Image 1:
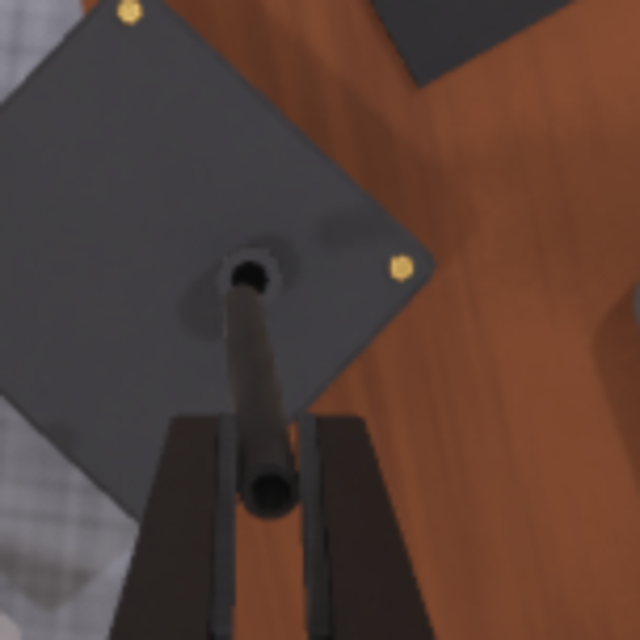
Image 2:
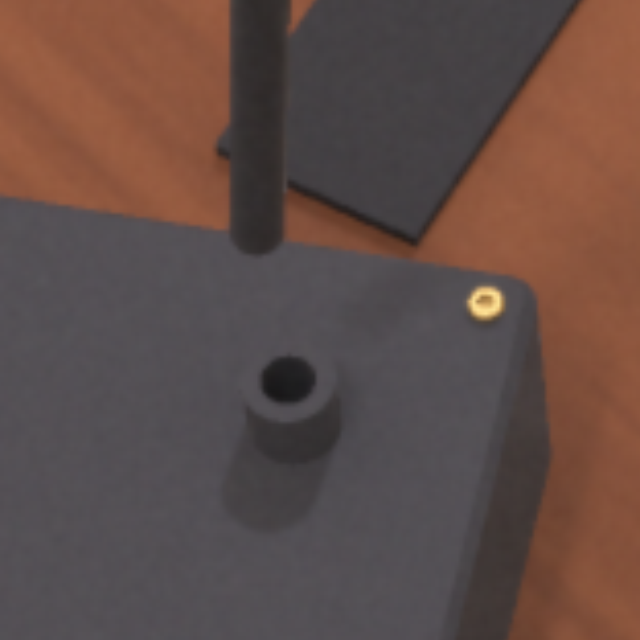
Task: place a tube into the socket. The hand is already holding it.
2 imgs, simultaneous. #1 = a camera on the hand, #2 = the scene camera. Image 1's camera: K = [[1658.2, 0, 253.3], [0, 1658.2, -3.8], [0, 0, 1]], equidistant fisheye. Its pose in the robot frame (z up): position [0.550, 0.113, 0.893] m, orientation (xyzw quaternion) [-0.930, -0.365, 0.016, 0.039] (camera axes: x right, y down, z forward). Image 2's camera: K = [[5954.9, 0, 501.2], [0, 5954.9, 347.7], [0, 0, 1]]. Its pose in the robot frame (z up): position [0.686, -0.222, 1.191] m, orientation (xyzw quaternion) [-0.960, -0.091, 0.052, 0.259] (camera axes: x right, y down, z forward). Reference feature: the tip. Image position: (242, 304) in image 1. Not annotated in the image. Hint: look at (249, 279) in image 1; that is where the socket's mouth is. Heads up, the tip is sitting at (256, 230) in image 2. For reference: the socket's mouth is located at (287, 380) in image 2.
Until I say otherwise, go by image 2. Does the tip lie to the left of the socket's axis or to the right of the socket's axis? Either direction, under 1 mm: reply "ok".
ok

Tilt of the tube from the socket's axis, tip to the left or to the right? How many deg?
5° left

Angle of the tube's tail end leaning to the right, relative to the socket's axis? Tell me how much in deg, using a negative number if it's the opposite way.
5

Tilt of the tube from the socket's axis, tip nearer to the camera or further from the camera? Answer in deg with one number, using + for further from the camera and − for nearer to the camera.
6

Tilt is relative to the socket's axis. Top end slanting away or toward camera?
toward

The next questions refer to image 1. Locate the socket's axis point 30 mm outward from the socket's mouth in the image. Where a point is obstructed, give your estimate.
(248, 297)

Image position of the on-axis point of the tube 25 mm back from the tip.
(248, 346)

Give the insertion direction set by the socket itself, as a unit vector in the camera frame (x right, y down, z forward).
[0.00, 0.08, 1.00]

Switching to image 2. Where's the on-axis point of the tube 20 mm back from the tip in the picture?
(258, 143)

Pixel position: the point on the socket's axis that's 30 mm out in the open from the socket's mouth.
(264, 240)

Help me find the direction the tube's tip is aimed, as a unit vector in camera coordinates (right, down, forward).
[-0.04, 0.43, 0.90]

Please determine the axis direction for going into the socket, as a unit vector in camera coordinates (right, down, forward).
[0.05, 0.51, 0.86]

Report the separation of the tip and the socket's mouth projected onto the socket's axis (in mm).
34

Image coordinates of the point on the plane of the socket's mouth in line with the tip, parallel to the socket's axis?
(283, 389)

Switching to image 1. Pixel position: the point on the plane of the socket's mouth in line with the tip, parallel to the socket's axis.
(243, 284)
